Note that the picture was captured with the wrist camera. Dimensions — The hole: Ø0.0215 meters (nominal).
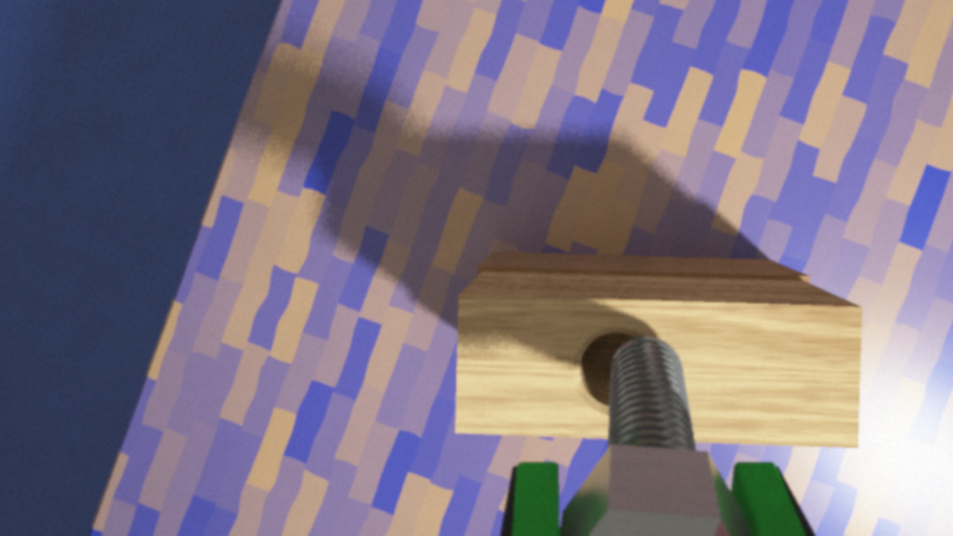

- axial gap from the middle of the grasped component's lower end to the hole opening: 4.4 mm

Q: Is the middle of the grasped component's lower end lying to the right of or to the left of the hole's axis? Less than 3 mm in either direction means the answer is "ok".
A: right

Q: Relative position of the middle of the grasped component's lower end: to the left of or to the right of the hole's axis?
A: right
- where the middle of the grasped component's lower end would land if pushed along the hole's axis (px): [644, 363]

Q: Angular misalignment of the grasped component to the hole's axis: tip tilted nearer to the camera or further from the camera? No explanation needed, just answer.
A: nearer
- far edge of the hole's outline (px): [628, 408]

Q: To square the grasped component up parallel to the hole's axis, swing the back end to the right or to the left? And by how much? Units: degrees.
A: right, 7.6°

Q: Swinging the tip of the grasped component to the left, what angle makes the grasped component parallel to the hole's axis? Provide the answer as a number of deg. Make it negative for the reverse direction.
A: 7.6
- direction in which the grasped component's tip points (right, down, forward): [0.11, -0.23, 0.97]
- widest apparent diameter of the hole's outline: 76 px
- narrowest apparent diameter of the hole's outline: 75 px
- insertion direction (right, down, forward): [0.04, 0.00, 1.00]
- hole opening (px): [617, 371]
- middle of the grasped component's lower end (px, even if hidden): [646, 367]
